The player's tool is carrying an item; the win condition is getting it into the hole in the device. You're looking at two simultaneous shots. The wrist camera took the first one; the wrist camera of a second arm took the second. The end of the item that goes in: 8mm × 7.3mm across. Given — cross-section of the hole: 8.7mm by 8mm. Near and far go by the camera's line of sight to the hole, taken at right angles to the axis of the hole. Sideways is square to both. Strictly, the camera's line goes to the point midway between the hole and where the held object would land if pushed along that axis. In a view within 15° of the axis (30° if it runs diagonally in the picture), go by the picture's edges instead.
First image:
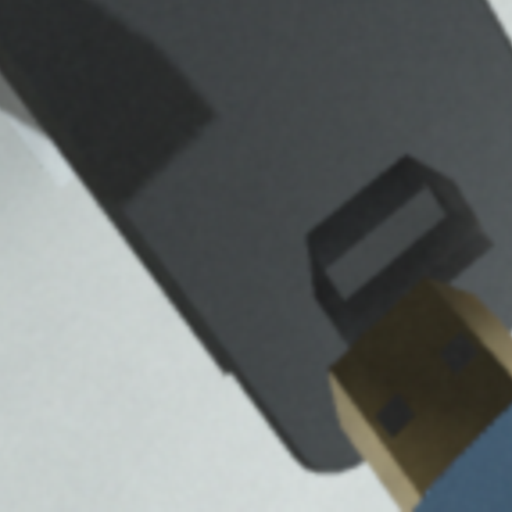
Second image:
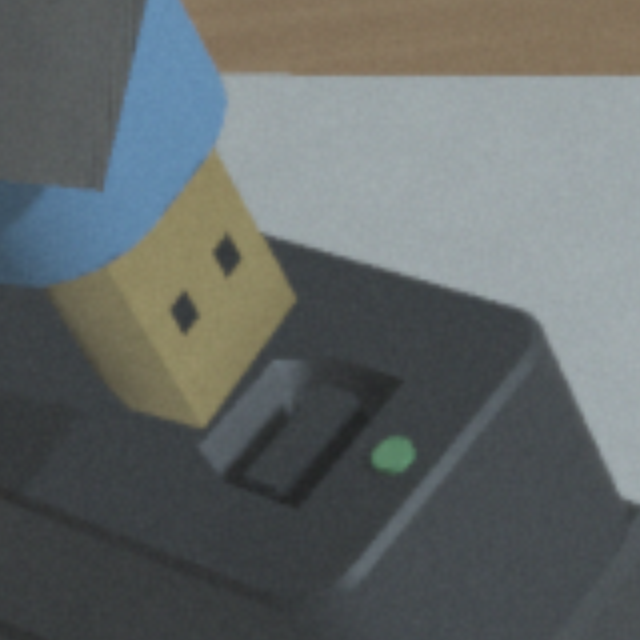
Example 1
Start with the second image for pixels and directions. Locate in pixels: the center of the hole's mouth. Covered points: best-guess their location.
(293, 423)

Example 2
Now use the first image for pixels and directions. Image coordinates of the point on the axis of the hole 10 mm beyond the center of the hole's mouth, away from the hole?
(480, 337)

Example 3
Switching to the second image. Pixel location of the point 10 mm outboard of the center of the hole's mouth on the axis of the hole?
(213, 281)

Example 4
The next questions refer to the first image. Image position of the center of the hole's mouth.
(392, 248)

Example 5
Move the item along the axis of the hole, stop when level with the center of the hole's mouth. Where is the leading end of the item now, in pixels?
(347, 289)

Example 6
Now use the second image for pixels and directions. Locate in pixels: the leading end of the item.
(192, 351)

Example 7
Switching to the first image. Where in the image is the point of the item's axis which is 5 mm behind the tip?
(462, 423)

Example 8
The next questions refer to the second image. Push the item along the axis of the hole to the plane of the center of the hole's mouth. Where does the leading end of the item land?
(259, 466)

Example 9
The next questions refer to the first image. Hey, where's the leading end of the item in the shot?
(415, 365)

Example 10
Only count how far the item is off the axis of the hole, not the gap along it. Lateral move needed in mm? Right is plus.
2.9 mm

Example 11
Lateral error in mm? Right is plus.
-2.9 mm

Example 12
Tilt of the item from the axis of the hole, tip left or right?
Right

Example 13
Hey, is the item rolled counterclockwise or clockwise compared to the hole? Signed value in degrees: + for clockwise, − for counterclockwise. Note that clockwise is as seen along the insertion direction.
-5.5

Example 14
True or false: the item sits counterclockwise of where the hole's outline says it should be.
True.

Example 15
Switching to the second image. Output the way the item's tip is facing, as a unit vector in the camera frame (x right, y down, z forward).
[0.27, 0.70, 0.66]

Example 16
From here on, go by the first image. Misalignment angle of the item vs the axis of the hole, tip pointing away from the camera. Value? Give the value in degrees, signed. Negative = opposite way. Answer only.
-2.2

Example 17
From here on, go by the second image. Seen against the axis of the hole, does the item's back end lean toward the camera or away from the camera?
Toward

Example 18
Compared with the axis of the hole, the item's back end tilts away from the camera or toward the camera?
Toward
